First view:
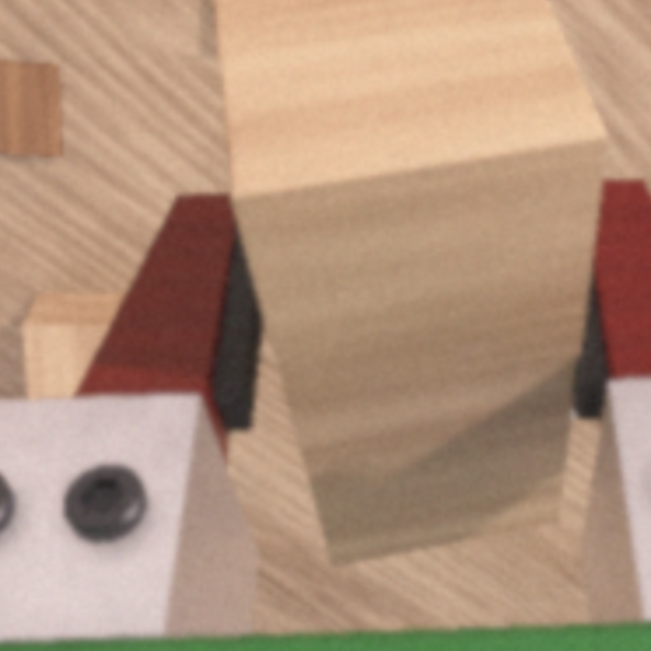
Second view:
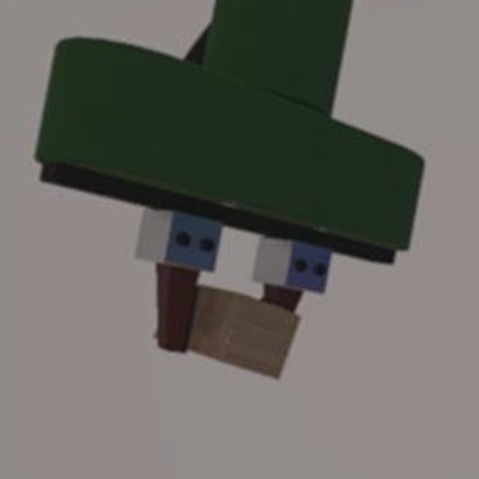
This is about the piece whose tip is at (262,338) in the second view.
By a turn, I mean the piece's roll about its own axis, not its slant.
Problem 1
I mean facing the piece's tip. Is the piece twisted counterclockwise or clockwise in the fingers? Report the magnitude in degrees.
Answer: clockwise, 10.0°
